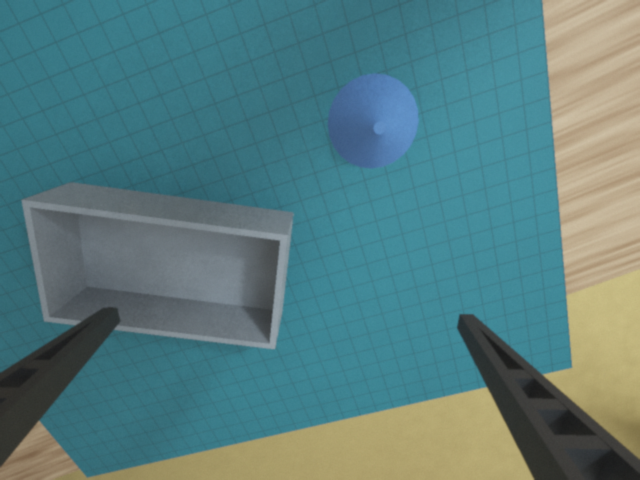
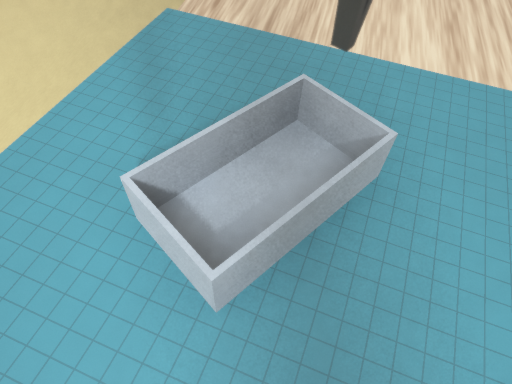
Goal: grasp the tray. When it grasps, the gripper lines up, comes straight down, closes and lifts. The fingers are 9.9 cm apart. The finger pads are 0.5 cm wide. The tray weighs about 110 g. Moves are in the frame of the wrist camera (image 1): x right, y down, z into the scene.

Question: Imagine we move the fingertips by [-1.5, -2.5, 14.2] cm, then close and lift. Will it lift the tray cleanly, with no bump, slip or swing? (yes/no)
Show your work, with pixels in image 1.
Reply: Open fingertips: [211, 235] and [356, 238]
Their height above the table: 1.7 cm
Way in: clear.
The fingers overlap it by 2.8 cm from their tips.
Width at the pads: 0.4 cm
Once gripped, the pads press on it head-on.
Weight: about 110 g
Center of mass: [175, 261], 8.2 cm horizontally from the middle of where it's gripped
The pads can hold that.
Answer: yes

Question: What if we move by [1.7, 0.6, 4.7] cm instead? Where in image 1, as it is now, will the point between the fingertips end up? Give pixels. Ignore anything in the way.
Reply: [338, 307]

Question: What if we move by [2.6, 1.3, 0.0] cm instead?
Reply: [378, 361]
